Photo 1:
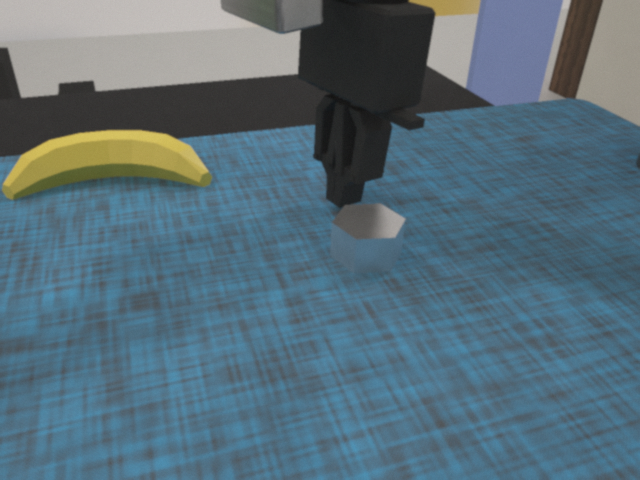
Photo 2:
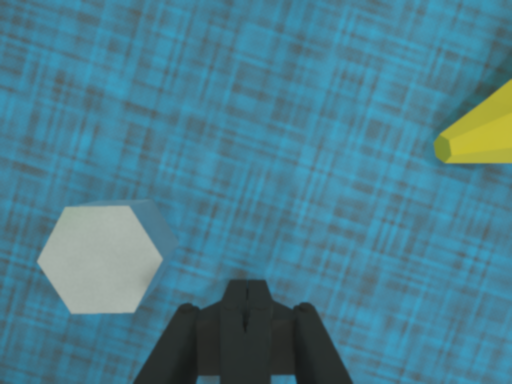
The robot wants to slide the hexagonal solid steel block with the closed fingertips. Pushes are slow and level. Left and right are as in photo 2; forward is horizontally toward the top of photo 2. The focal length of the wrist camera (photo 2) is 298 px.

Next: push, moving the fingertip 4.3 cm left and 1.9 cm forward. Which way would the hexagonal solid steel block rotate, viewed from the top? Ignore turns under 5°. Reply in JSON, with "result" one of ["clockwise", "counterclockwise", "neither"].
{"result": "neither"}
